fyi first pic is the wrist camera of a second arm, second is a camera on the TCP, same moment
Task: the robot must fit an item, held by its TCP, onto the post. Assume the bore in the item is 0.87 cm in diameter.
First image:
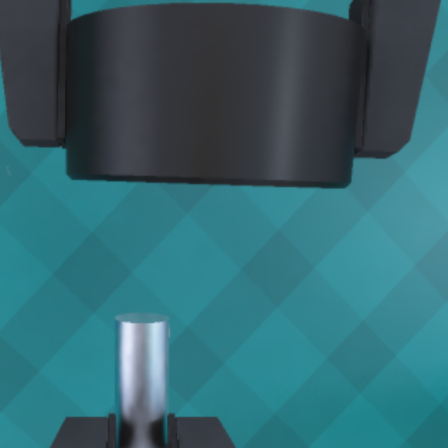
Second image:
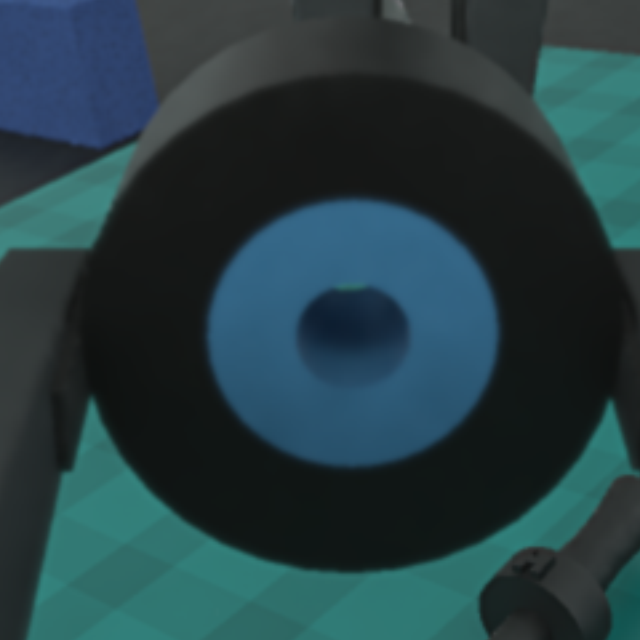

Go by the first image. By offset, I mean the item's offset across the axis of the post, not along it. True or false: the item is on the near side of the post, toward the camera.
True
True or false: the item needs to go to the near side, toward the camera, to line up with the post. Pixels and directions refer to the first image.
False
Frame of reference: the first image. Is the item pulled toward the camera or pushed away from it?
pulled
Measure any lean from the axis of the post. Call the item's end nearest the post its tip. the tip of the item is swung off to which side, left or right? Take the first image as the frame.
left
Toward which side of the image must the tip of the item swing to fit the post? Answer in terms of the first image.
Right
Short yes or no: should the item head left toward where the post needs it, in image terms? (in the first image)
Yes
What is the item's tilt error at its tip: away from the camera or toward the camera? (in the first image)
The tip is off by 2° toward the camera.
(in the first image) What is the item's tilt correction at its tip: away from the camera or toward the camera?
The tip needs 2° away from the camera.
